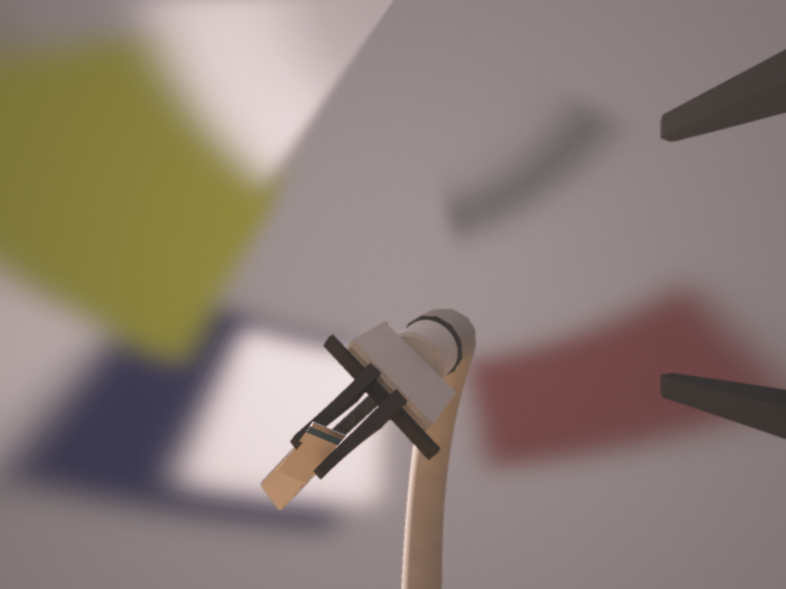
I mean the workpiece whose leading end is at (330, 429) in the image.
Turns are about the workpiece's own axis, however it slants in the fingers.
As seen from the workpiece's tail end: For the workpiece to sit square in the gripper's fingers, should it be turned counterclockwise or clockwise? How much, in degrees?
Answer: 31 degrees counterclockwise
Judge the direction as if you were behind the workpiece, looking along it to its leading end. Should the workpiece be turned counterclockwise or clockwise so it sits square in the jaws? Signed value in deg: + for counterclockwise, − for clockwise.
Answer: 31
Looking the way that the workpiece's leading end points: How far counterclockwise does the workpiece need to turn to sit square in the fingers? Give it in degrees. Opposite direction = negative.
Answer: 31
